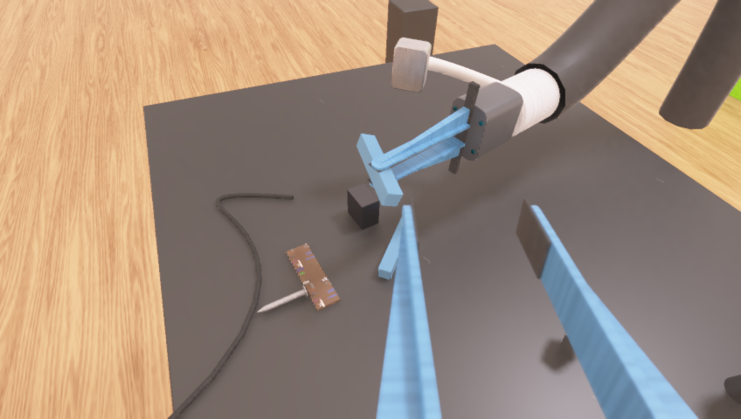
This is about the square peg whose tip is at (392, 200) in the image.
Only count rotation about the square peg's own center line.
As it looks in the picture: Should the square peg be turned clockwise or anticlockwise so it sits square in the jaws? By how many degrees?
Anticlockwise, 16°

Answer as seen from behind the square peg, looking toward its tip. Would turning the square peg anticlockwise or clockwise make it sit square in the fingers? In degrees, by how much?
Clockwise, 16°

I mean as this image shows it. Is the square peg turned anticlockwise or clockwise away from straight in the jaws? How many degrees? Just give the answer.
Clockwise, 16°
